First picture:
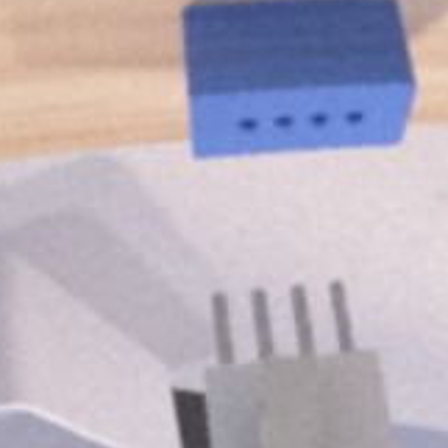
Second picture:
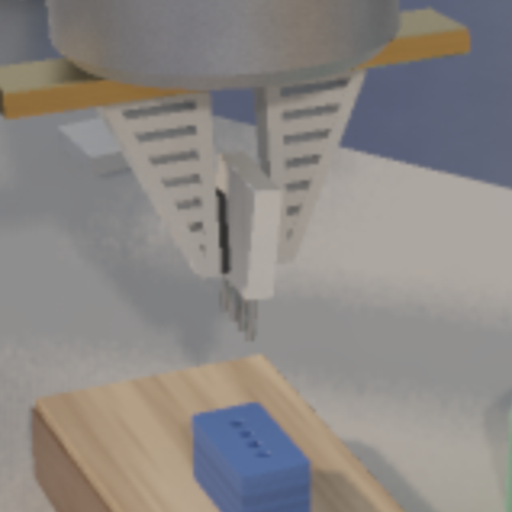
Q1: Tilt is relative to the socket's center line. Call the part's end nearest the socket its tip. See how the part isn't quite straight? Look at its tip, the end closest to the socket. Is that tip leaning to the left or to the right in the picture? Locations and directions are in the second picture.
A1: Left
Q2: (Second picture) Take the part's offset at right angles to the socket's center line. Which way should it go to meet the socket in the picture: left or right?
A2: Right
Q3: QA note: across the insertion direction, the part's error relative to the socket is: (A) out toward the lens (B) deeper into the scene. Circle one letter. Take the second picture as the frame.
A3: B
